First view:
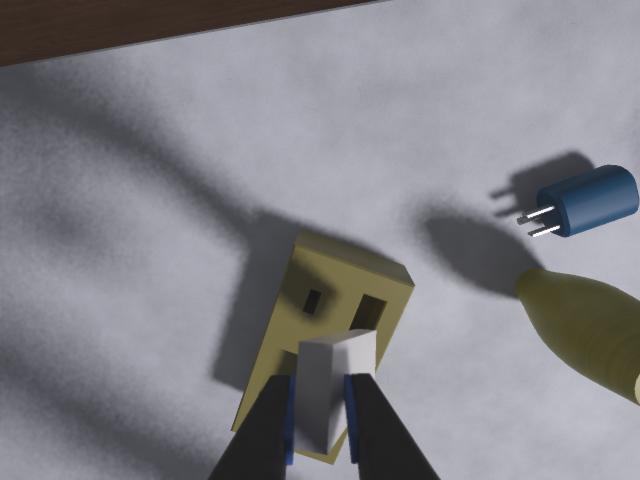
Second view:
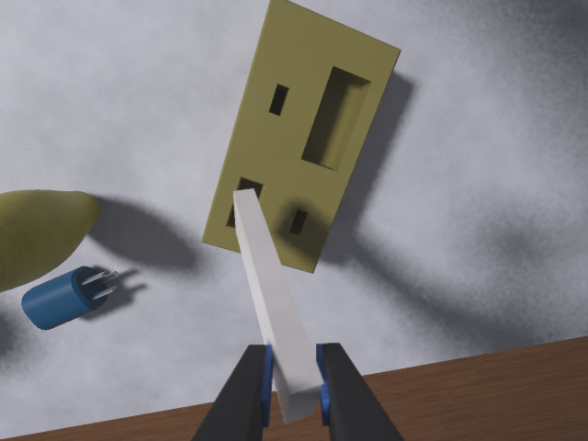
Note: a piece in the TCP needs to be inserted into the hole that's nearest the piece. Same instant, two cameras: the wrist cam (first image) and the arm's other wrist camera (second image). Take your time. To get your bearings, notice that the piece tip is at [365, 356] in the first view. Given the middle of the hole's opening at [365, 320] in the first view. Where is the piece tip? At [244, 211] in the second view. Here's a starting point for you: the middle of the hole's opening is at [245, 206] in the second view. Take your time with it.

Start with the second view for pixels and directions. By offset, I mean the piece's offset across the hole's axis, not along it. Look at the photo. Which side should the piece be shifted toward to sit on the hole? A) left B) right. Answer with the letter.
A

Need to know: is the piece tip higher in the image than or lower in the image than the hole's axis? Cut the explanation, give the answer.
Higher

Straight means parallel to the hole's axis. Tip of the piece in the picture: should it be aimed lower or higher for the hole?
lower

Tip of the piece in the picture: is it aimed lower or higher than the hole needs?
higher

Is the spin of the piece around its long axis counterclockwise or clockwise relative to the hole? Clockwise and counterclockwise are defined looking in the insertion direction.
Counterclockwise

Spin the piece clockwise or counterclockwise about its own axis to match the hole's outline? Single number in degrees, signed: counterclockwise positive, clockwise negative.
-20

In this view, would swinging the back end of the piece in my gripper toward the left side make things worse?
No

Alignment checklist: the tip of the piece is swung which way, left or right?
left
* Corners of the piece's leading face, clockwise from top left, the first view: [357, 328], [376, 330], [374, 385], [355, 383]
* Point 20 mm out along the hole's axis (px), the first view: [367, 337]
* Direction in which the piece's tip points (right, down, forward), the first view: [0.28, 0.21, 0.94]
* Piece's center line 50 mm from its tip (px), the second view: [268, 290]
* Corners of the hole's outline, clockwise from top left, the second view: [241, 178], [264, 185], [249, 232], [227, 226]
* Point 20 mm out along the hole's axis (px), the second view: [243, 215]
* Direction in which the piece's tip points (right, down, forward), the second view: [-0.30, -0.66, 0.69]
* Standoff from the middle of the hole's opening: 31 mm
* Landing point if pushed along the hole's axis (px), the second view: [247, 198]
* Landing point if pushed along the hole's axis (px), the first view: [362, 327]
